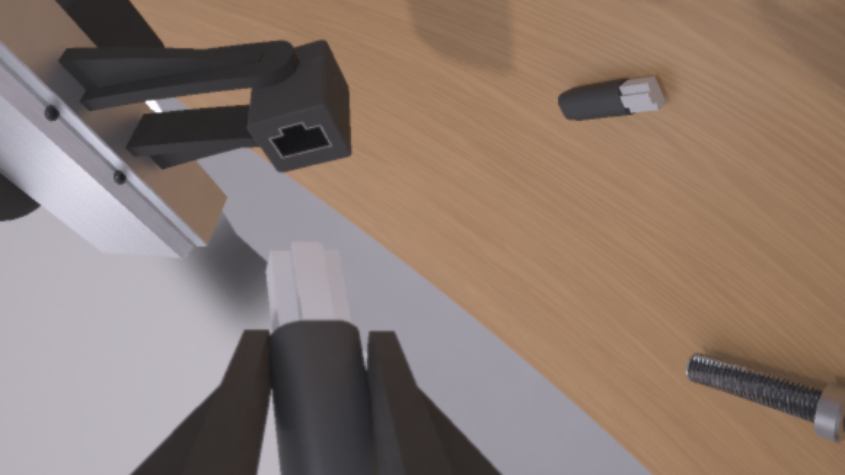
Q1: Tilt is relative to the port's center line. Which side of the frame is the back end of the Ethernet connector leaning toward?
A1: Right
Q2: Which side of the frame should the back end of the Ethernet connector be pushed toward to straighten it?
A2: Left
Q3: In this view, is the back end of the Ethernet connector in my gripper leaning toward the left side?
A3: No
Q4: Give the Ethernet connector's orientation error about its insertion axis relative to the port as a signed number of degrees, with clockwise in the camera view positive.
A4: 32°
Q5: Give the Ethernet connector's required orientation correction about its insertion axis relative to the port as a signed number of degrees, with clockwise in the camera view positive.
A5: -32°
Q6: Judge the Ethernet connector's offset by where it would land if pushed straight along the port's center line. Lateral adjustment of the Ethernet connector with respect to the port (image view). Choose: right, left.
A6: Left
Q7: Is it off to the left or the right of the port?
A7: right
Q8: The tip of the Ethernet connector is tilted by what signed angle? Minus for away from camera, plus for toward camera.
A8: -2°
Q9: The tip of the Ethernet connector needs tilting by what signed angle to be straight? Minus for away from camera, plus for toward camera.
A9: +2°
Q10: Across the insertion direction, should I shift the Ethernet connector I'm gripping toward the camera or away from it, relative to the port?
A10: I should shift it away from the camera.
